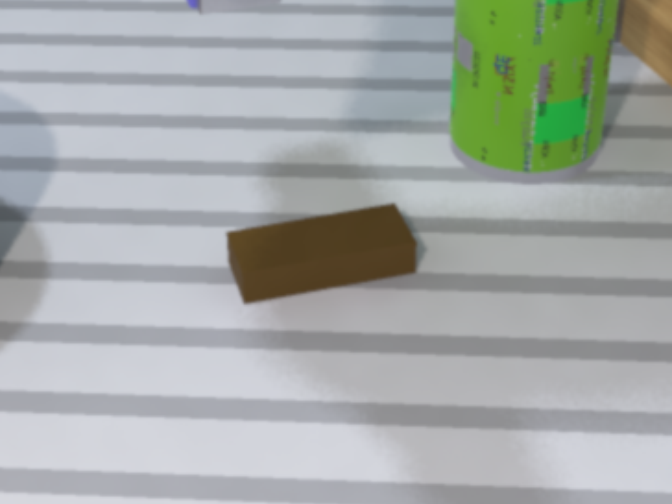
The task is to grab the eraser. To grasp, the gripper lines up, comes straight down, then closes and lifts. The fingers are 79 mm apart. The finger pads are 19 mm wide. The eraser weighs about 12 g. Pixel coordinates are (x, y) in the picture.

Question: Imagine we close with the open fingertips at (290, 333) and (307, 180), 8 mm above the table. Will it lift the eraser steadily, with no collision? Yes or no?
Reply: Yes
